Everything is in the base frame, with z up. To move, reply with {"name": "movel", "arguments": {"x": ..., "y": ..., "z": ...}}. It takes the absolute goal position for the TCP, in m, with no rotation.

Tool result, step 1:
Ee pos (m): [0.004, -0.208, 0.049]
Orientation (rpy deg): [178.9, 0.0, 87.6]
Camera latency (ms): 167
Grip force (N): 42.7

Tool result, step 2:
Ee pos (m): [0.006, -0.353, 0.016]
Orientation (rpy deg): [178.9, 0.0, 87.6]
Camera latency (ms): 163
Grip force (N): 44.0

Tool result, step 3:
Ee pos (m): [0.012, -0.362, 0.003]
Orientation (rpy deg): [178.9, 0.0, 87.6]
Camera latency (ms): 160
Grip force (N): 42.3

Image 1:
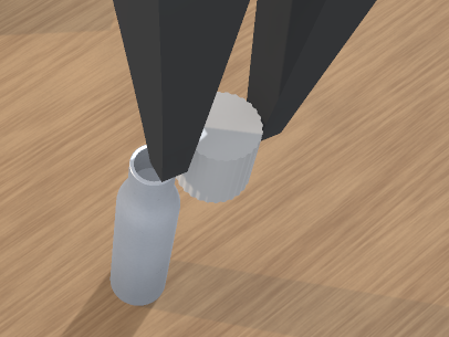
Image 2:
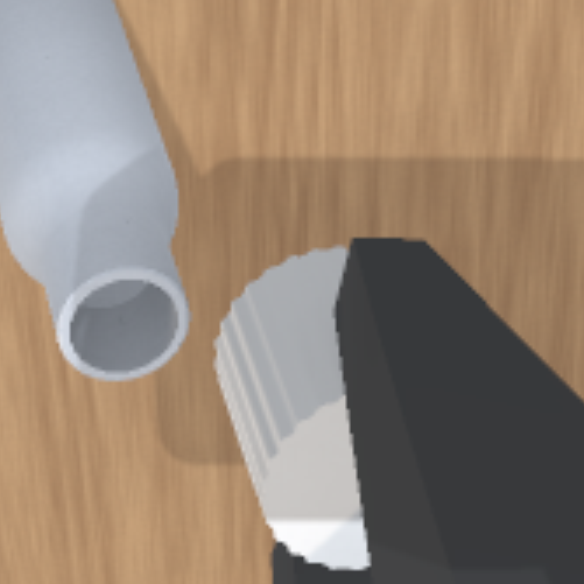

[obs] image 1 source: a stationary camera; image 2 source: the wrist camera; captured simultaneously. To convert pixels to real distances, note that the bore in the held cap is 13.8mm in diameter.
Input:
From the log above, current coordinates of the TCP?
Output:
[0.012, -0.362, 0.003]
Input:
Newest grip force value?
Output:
42.3 N
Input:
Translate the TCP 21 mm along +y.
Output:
{"name": "movel", "arguments": {"x": 0.012, "y": -0.341, "z": 0.003}}
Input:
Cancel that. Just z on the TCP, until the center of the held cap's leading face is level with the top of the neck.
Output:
{"name": "movel", "arguments": {"x": 0.012, "y": -0.362, "z": -0.011}}
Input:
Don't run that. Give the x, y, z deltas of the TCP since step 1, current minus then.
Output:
[0.008, -0.154, -0.046]
